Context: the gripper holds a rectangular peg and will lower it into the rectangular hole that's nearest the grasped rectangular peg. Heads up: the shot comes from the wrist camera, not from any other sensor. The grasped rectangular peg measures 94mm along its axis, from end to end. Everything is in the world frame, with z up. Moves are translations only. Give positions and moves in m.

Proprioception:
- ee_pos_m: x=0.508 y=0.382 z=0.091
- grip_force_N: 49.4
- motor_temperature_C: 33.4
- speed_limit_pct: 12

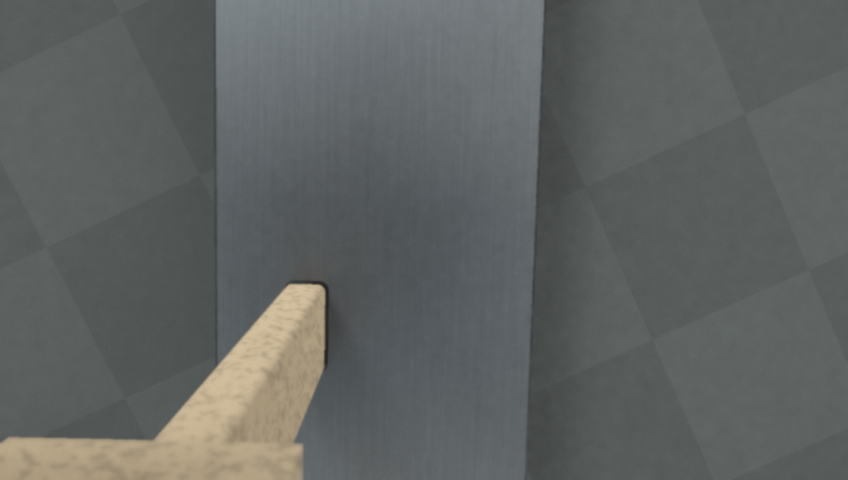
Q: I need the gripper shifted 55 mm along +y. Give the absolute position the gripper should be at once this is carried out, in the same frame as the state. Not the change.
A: x=0.508 y=0.437 z=0.091
